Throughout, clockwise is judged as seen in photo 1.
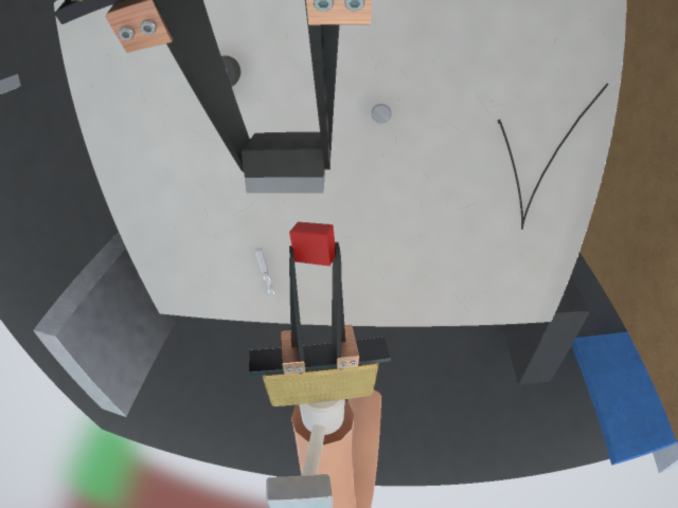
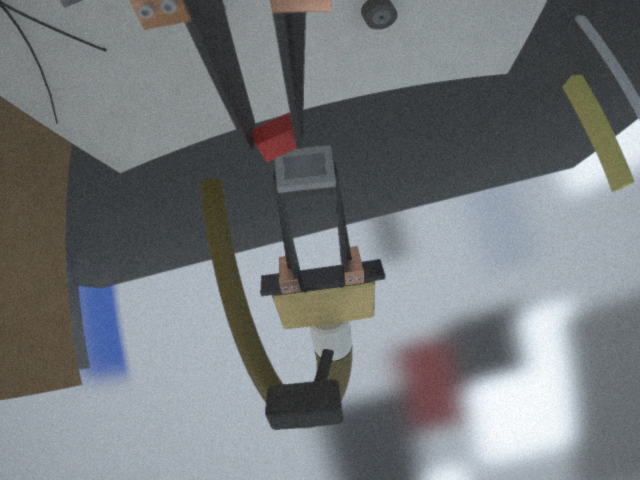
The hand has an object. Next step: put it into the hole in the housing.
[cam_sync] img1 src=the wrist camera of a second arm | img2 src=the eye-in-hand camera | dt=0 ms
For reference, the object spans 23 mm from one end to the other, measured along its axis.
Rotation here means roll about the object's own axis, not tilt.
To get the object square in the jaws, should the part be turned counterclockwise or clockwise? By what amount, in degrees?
Counterclockwise, 26 degrees
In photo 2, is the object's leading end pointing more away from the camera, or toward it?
Away
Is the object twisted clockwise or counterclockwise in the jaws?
Clockwise
